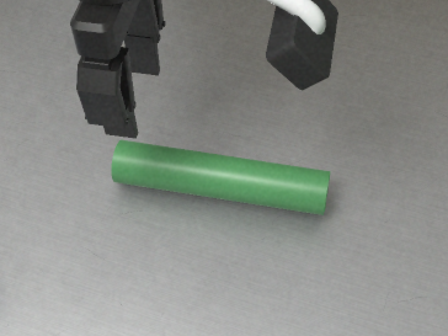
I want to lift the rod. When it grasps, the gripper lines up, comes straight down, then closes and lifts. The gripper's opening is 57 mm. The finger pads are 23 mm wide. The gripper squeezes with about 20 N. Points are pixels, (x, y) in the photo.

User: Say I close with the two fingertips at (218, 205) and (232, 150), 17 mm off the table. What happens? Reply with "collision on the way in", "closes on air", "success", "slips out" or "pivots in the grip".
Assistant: success
